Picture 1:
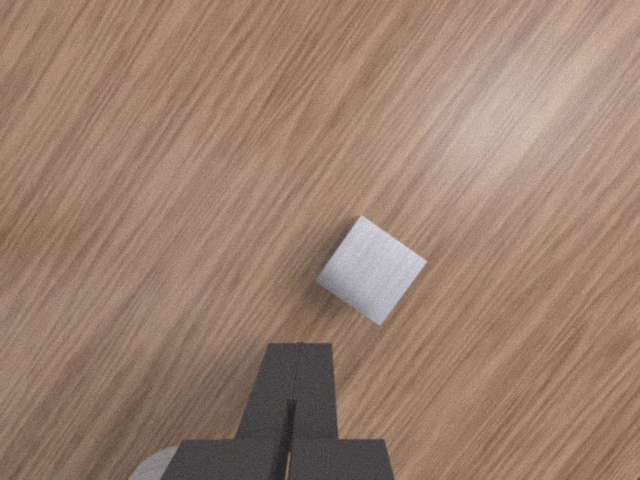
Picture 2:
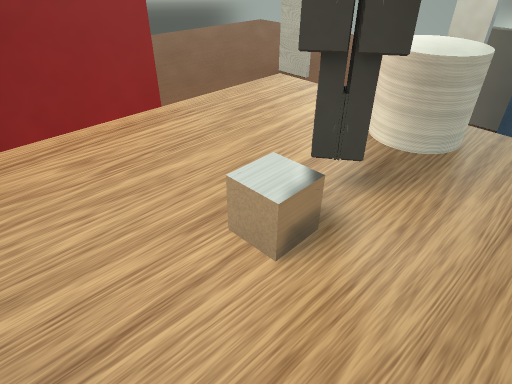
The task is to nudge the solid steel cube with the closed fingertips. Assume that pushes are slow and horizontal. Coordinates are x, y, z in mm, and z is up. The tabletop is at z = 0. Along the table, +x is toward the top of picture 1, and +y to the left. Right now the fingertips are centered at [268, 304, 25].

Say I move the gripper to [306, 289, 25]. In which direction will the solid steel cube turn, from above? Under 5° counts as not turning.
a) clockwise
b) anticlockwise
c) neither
a
